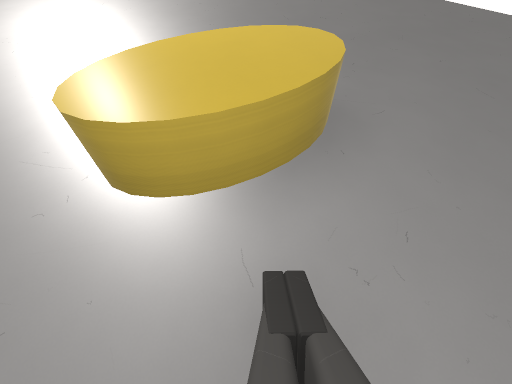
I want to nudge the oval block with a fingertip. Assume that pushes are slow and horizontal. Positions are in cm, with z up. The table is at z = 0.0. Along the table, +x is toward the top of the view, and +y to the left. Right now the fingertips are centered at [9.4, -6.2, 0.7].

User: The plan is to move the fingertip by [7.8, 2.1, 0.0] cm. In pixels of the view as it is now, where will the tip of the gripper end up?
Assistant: [236, 145]

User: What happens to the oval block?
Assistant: It slides along with almost no turn.

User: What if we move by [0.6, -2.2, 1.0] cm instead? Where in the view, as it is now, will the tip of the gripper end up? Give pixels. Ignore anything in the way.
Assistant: [352, 261]
